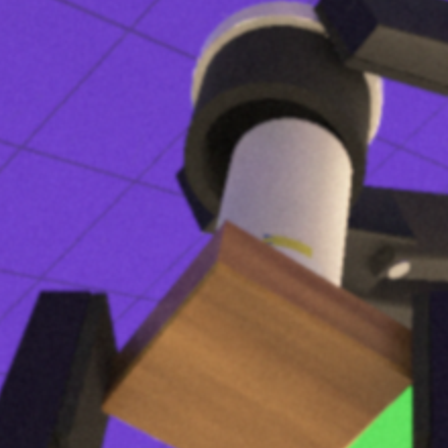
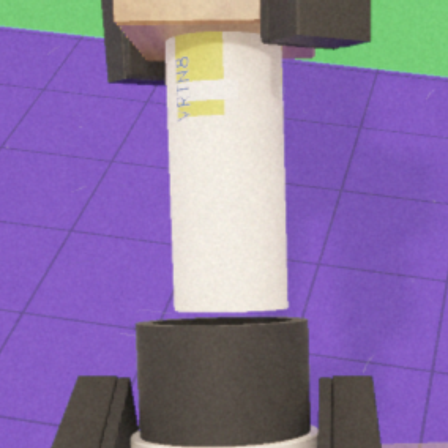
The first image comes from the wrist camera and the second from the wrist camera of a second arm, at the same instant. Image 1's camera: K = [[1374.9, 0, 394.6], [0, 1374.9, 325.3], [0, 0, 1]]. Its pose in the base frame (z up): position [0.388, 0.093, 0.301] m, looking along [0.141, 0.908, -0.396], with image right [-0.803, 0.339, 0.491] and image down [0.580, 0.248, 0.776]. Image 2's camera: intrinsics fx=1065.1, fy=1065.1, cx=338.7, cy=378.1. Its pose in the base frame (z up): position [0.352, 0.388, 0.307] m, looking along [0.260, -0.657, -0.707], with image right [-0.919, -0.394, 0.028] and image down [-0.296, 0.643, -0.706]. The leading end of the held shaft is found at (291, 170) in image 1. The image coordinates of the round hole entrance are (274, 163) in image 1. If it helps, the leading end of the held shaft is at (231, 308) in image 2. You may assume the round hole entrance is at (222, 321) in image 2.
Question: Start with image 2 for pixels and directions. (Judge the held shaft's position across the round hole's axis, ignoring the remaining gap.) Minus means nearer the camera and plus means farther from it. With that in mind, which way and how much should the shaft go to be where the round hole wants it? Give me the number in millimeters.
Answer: +2.3 mm
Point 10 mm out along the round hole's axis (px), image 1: (268, 199)
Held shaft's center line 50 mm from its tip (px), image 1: (255, 387)
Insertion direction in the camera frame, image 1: [0.03, -0.63, 0.78]
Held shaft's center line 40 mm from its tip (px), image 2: (224, 57)
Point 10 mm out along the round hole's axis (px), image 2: (220, 260)
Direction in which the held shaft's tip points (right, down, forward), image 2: [0.02, 0.99, 0.11]
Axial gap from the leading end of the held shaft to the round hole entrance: 2.1 mm
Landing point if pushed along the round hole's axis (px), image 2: (231, 321)
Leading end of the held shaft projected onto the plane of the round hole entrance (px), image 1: (292, 163)
